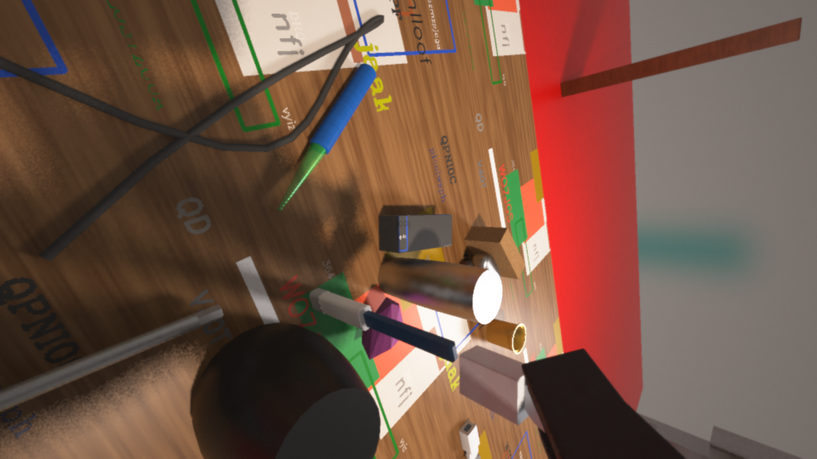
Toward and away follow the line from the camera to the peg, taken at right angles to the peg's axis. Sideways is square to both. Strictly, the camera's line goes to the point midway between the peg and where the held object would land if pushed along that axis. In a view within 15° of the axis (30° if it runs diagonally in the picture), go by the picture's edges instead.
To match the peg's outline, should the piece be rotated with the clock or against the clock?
against

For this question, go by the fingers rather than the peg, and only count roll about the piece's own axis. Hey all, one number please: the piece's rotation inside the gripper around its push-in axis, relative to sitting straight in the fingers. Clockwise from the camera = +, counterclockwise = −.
25°

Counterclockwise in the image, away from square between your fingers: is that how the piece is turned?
No

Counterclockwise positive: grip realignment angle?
+25°

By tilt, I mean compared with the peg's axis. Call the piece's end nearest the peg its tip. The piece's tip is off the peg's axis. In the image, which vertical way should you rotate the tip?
Down

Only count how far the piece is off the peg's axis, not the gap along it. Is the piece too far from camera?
Yes

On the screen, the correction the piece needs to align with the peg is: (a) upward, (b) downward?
(a) upward

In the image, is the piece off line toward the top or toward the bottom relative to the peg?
Toward the bottom
